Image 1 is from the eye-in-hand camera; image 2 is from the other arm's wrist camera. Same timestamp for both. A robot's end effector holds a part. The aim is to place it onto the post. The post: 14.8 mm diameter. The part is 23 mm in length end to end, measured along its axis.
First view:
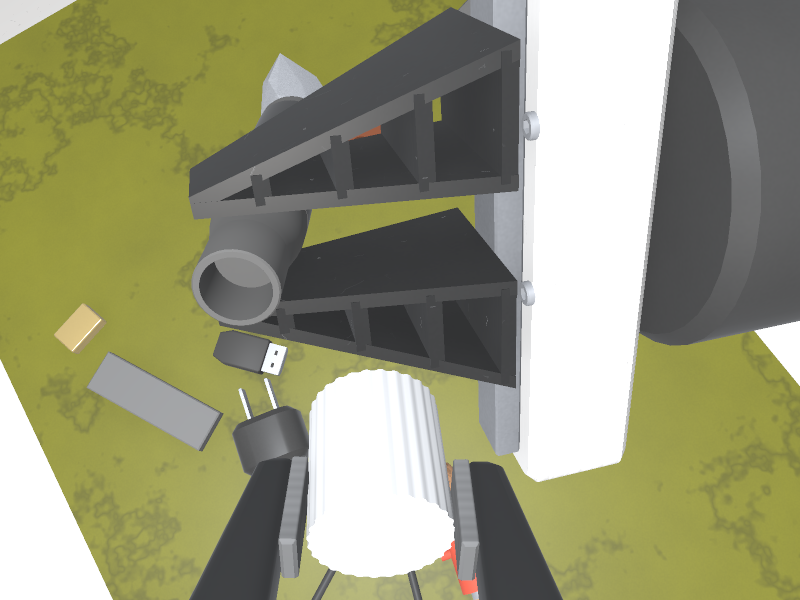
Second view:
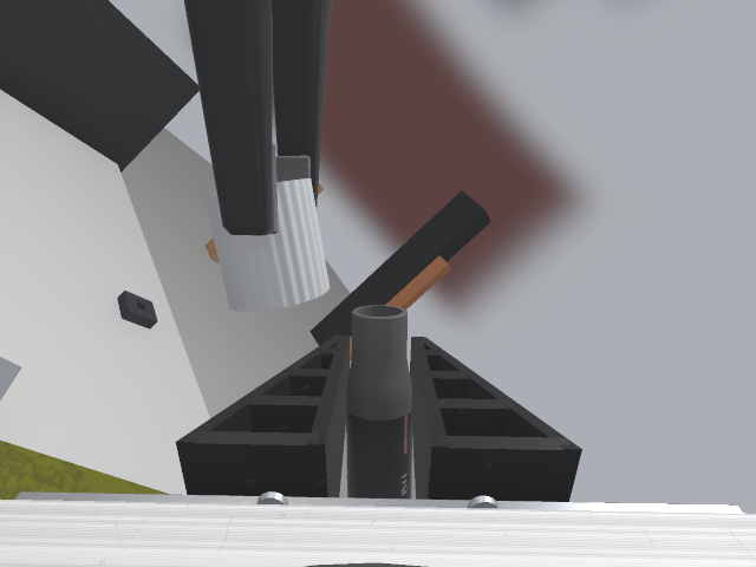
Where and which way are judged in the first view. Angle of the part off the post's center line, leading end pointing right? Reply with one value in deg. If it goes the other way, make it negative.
-6
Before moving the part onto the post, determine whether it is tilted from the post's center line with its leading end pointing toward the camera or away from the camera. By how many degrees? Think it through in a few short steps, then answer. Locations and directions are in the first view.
If it were straight, the part would be seen about 41° from end-on
It's seen about 49° from end-on
Its back end leans 49 - 41 = 8° away from the camera, so its leading end points toward the camera
Answer: Toward, 8 degrees
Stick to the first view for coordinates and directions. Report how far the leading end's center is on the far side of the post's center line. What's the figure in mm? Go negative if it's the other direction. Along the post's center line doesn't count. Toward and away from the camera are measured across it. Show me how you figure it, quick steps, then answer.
The first view: leading end at (373, 414), post at (236, 289)
The second view: leading end at (280, 295), post at (379, 311)
Let g be the gap along the axis, d the offset away from the first view's camera, and s the offset to the right in the first view
s ≈ 26.1 mm
In the first view it looks 12.2 mm out along the axis: 0.55 g + 0.82 d - 0.17 s = 12.2
In the second view it looks 3.2 mm out along the axis: 0.97 g + 0.07 d - 0.22 s = 3.2
Solving: g = 8.1 mm, d = 14.8 mm
Answer: 14.8
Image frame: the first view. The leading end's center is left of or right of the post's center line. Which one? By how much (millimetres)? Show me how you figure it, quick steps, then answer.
Leading end at (373, 414), post at (236, 289)
Gap along the axis ≈ 8.3 mm
Pushed straight on, it lands at (374, 383)
Its miss has a component of 152.4 px right
Scale that way ≈ 5.85 px/mm
Offset = 152.4 / 5.85 = 26.1 mm
Answer: Right, 26.1 mm
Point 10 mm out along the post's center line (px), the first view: (223, 323)
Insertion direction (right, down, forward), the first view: [0.00, -0.52, 0.85]
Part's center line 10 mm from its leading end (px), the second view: (271, 250)
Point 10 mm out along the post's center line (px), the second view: (379, 273)
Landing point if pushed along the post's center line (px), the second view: (281, 333)
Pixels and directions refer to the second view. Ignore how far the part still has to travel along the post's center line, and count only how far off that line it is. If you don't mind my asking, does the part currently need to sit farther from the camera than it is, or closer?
farther
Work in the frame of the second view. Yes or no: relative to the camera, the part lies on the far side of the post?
No
